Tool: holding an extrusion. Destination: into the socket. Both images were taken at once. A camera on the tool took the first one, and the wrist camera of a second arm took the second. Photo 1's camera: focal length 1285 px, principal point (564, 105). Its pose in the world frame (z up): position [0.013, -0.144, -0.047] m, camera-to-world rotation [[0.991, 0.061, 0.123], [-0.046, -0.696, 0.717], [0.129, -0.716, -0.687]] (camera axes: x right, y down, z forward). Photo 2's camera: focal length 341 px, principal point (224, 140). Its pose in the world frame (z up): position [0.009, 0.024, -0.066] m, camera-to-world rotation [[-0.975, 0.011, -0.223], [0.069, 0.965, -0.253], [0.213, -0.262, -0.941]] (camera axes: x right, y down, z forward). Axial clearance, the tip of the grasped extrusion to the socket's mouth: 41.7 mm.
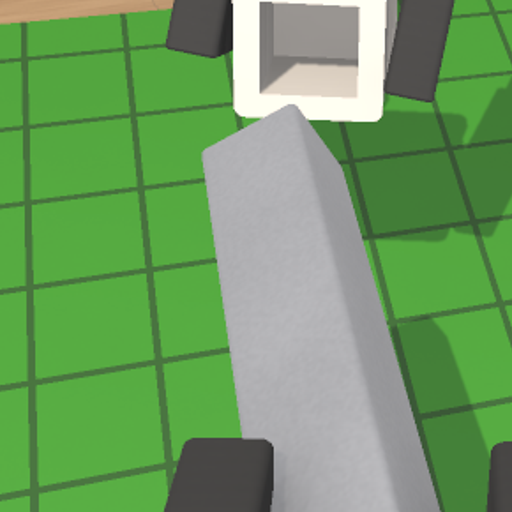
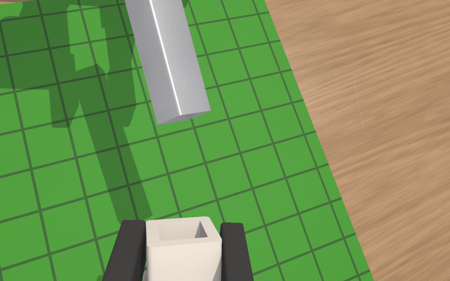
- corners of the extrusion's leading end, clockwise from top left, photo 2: (156, 125), (179, 115), (212, 110), (188, 119)
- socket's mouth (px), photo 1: (309, 50)
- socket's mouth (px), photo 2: (181, 230)
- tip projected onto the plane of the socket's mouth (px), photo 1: (302, 62)
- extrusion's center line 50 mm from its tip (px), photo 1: (330, 423)
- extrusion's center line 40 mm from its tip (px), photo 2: (156, 12)
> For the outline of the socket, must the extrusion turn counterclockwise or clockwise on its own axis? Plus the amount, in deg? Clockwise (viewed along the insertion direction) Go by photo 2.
clockwise, 30.2°
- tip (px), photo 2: (184, 117)
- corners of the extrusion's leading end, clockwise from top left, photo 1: (198, 152), (293, 101), (345, 171), (254, 221)
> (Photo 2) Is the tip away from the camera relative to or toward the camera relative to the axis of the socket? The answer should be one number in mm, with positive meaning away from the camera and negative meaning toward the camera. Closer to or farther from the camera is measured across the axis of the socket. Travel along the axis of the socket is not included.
+2.4
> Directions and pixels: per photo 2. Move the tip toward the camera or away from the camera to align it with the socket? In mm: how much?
toward, 2.4 mm
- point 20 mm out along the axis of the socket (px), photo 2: (181, 177)
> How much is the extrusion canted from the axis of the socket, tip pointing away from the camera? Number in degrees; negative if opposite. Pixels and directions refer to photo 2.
-10.1
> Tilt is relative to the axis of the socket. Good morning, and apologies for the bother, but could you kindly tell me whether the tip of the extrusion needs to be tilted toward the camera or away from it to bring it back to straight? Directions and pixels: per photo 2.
Away
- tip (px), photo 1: (273, 162)
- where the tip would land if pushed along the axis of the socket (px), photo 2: (184, 227)
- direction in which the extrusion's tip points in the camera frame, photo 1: [-0.30, -0.55, 0.78]
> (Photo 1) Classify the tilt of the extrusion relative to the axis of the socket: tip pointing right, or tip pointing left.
left
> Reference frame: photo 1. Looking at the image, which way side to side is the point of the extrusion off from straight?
Left
